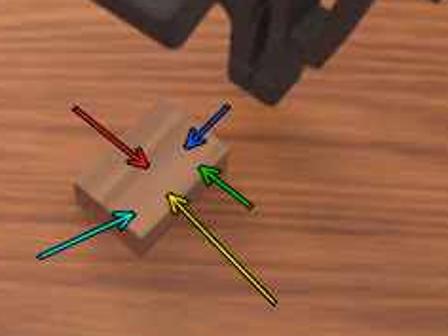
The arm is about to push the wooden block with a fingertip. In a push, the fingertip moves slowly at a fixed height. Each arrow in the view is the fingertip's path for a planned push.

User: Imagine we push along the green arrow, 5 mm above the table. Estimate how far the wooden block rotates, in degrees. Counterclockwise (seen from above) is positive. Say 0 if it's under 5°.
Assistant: 27
